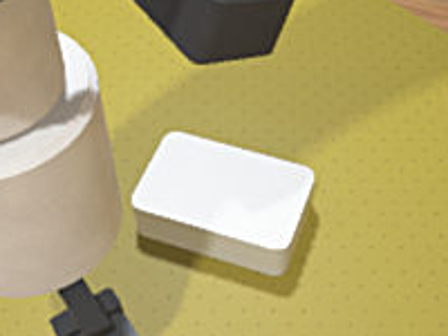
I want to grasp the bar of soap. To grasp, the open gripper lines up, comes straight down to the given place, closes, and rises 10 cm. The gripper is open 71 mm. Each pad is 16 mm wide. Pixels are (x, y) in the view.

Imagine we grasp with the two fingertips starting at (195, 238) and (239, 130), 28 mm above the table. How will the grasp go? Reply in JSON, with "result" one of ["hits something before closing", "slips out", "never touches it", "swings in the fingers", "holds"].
{"result": "never touches it"}
